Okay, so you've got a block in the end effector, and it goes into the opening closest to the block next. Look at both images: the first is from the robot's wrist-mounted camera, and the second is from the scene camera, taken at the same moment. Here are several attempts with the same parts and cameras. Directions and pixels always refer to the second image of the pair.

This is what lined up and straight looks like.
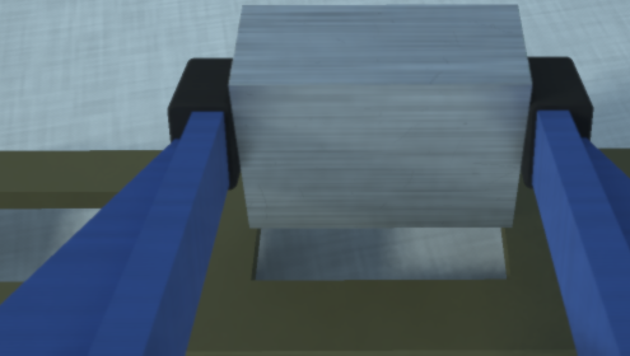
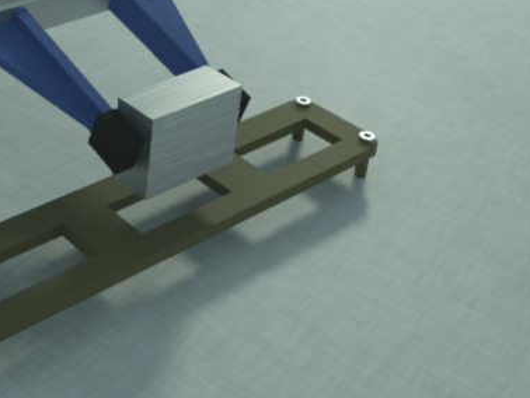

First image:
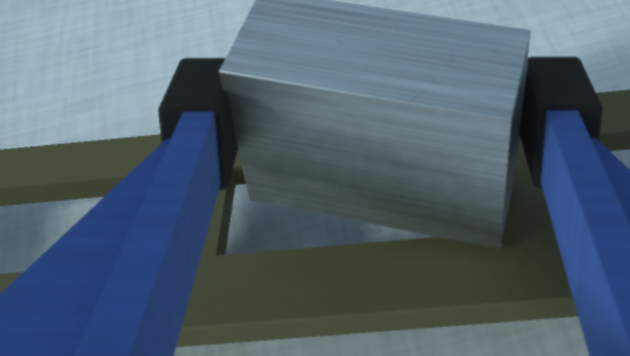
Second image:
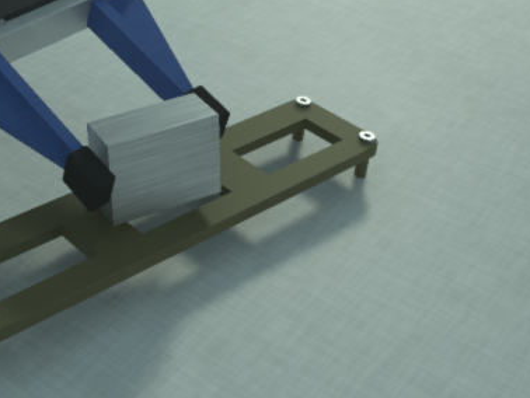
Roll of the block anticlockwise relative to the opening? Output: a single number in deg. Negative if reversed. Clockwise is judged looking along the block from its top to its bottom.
-15
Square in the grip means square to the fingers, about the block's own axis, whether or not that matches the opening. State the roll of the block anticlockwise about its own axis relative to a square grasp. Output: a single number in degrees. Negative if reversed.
-15

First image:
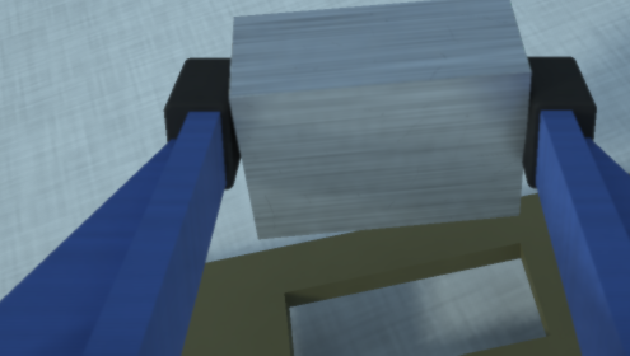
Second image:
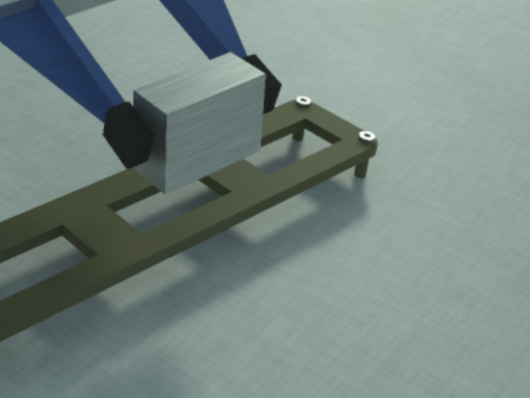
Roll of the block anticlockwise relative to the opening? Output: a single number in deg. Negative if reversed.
-4
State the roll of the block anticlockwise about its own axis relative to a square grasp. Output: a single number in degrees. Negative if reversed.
4

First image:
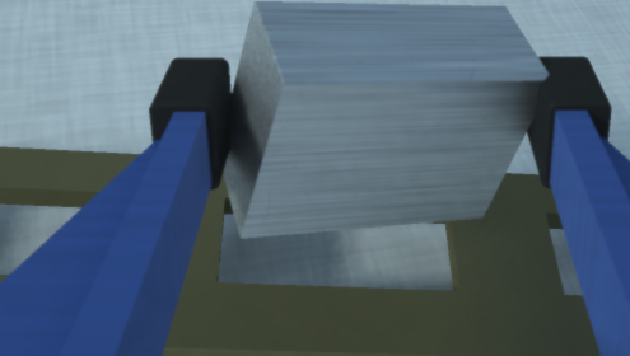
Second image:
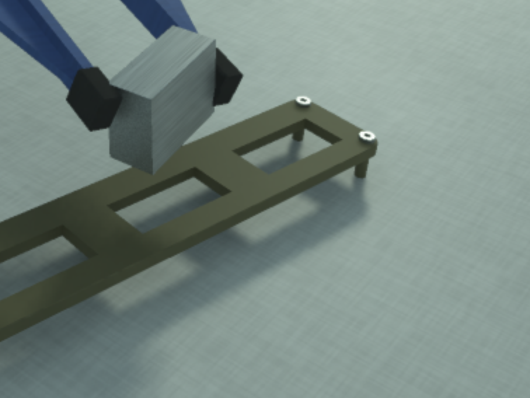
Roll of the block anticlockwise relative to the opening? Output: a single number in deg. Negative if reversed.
16
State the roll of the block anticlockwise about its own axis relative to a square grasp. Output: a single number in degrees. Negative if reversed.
19

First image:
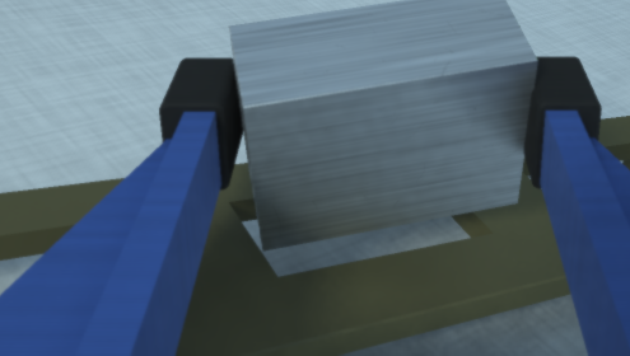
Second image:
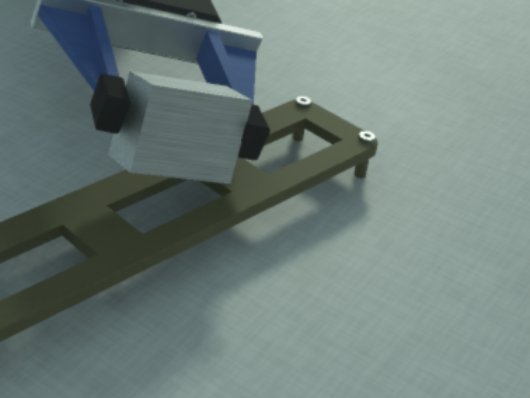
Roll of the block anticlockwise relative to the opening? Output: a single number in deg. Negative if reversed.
-17
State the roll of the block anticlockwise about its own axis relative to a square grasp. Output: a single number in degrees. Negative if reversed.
13
